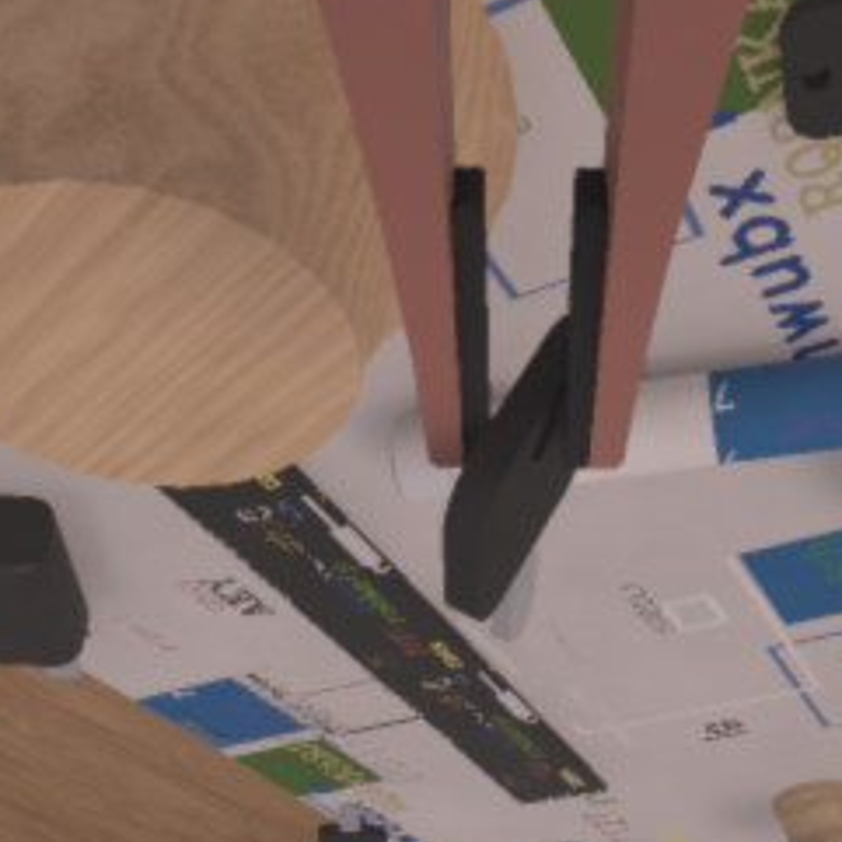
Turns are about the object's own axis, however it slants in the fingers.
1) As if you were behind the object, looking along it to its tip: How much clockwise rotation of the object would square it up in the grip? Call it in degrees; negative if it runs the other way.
-27
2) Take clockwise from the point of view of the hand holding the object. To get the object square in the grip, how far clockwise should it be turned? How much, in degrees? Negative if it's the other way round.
-27
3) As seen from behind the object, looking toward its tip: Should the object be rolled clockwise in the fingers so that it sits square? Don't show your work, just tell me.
No
